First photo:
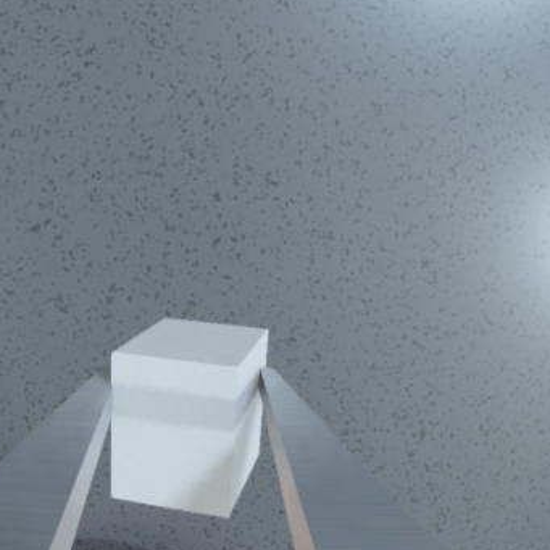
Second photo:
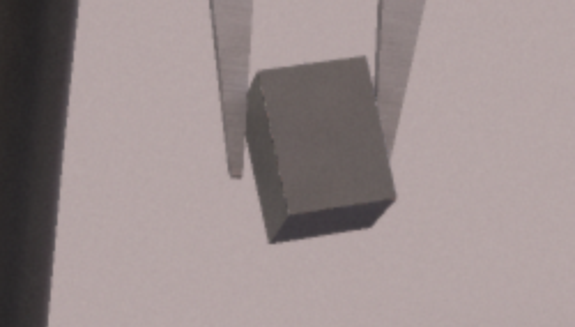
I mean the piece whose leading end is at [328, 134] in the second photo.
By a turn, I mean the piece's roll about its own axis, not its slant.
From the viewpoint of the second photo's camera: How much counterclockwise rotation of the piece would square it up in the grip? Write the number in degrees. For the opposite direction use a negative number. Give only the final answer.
-15
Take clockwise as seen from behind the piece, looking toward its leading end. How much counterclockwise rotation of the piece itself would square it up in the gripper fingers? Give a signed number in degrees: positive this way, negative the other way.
+15
